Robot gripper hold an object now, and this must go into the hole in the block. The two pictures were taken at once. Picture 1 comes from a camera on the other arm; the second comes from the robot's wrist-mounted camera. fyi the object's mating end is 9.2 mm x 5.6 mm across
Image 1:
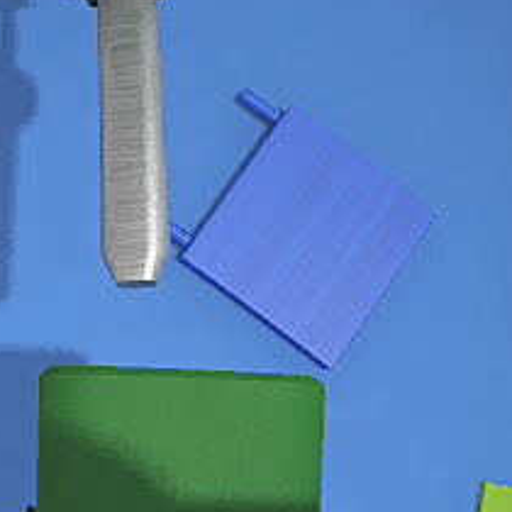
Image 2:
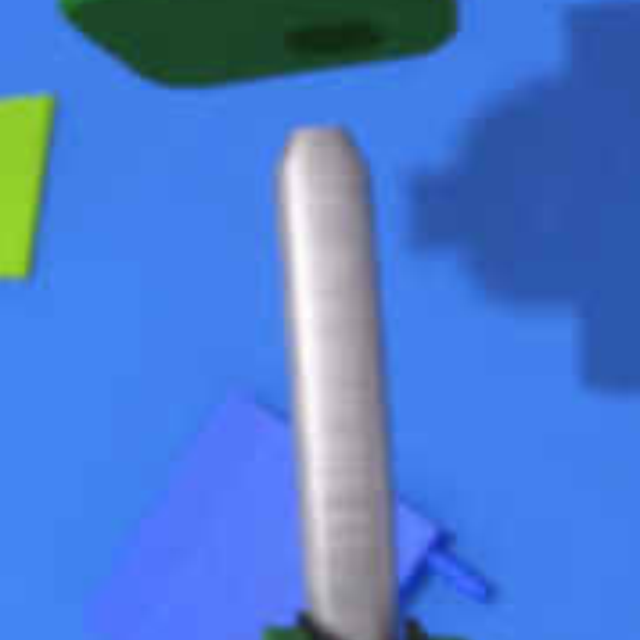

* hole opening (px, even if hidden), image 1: (131,374)
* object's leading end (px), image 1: (136,284)
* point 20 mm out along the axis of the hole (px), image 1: (133,229)
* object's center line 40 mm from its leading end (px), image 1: (128,29)
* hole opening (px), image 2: (333,39)
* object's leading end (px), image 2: (318,131)
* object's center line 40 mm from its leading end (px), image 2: (349,555)
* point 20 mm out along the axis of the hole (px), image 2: (336,228)
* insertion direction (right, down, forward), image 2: [0.02, -1.00, 0.01]
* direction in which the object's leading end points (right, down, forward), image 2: [-0.07, -0.99, -0.14]
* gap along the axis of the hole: 11.7 mm
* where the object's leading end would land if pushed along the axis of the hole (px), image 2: (316,20)
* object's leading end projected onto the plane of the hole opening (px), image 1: (135,373)
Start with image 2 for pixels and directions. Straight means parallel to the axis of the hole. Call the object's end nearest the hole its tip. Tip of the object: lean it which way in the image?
Right
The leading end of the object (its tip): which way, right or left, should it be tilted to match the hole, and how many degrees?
Right, 4°
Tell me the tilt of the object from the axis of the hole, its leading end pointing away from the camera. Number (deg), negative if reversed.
-9
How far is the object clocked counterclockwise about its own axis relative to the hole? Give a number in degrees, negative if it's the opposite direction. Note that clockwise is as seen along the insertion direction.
-19
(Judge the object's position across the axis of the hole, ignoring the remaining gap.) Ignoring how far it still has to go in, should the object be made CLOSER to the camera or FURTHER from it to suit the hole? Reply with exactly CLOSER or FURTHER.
FURTHER
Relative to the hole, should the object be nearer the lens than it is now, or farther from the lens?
Farther
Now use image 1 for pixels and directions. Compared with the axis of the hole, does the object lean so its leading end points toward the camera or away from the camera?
toward
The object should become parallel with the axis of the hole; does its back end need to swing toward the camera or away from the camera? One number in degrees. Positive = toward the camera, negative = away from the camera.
10
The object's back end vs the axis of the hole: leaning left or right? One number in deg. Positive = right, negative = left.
-2
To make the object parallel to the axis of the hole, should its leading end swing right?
no
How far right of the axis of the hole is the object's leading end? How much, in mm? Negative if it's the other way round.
0.5
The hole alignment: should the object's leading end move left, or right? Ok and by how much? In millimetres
left, 0.5 mm
